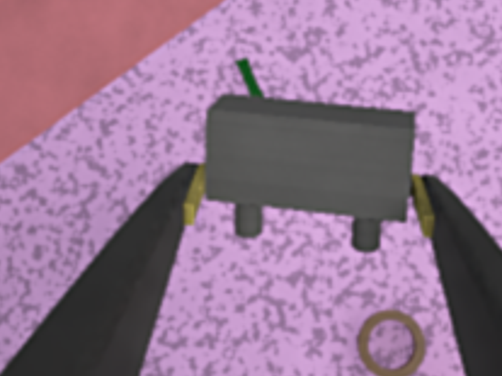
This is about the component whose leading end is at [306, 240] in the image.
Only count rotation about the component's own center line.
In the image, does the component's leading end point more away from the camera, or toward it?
Away

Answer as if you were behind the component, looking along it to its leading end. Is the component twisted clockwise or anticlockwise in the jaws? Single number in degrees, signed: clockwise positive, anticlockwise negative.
8

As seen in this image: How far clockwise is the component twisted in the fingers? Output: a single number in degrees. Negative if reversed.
8

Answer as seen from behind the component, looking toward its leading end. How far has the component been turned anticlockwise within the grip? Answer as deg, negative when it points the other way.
-8

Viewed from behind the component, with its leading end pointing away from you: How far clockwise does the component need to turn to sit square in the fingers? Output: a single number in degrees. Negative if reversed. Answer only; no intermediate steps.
-8
